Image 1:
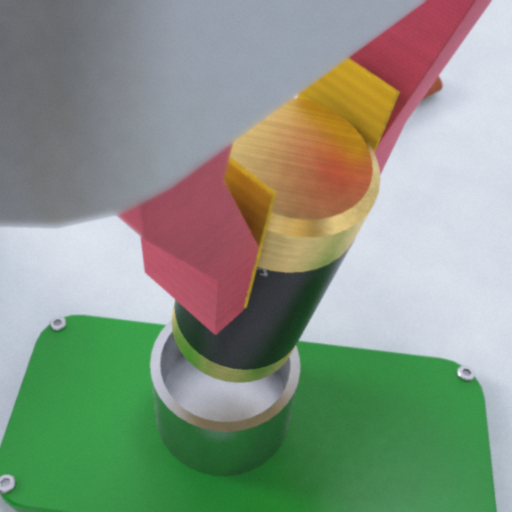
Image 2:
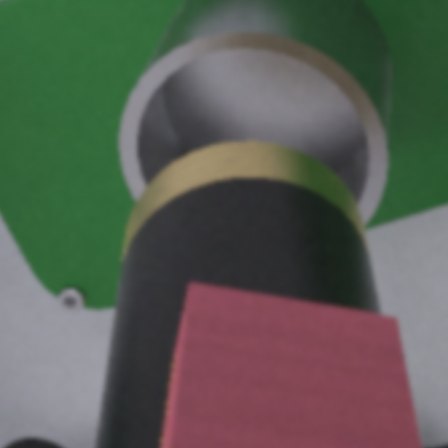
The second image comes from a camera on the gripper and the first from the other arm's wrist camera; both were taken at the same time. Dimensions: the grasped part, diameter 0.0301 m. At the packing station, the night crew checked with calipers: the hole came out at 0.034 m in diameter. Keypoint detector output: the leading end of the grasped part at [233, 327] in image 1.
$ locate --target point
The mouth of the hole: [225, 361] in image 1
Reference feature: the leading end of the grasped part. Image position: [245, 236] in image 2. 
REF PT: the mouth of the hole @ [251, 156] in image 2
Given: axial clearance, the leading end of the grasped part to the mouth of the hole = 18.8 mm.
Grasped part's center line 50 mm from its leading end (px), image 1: [278, 205]
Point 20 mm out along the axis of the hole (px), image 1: [227, 319]
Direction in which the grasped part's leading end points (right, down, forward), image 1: [-0.16, 0.53, 0.84]
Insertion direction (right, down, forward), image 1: [-0.03, 0.62, 0.78]
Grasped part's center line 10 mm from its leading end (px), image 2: [247, 287]
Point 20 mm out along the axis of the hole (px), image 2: [229, 238]
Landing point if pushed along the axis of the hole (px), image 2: [265, 159]
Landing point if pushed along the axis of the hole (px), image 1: [231, 366]
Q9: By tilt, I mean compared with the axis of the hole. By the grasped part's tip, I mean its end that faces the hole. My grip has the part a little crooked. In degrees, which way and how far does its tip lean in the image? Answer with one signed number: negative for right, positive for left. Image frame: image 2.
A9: 10°
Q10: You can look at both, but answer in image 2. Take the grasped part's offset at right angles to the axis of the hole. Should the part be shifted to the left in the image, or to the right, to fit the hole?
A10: It should be shifted to the left.
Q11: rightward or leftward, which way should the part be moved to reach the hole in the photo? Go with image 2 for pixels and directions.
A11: leftward
